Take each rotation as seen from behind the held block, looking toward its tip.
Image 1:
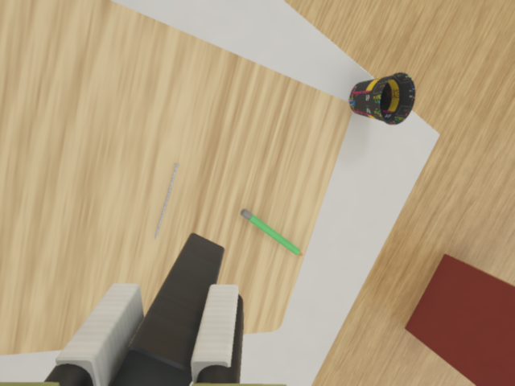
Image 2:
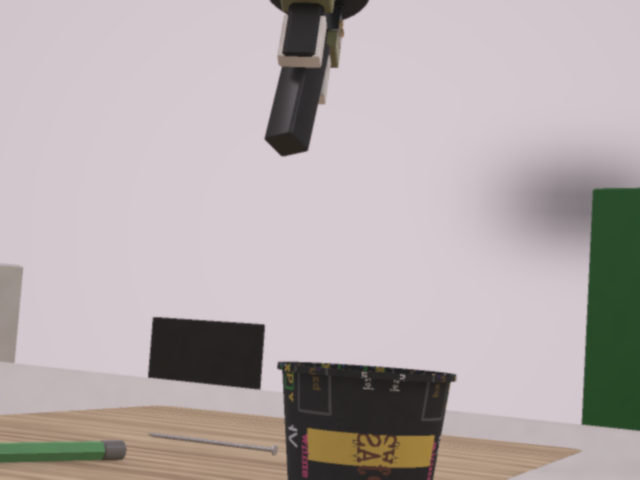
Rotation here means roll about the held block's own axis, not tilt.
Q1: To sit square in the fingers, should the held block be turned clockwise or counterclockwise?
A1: counterclockwise

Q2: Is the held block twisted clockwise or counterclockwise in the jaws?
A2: clockwise
